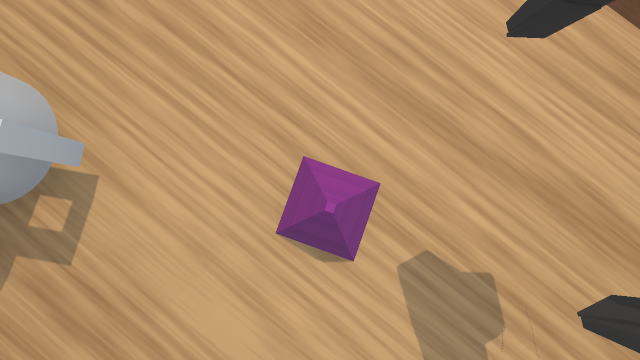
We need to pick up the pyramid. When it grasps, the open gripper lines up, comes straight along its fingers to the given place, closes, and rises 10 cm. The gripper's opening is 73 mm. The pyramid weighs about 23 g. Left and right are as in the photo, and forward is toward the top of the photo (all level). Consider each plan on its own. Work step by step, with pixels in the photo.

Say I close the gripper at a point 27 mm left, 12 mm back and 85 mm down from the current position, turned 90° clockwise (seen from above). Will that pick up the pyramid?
Open fingertips: (323, 227) and (467, 197)
Their height above the table: 17 mm
Way in: a finger hits the pyramid at (320, 219).
Answer: No.

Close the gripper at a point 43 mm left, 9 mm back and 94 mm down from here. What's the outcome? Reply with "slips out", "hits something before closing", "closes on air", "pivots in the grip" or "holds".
Open fingertips: (345, 137) and (374, 275)
Their height above the table: 8 mm
Way in: clear.
The fingers overlap it by 11 mm from their tips.
They meet a corner or a slope.
That's too steep for friction to hold.
Answer: slips out
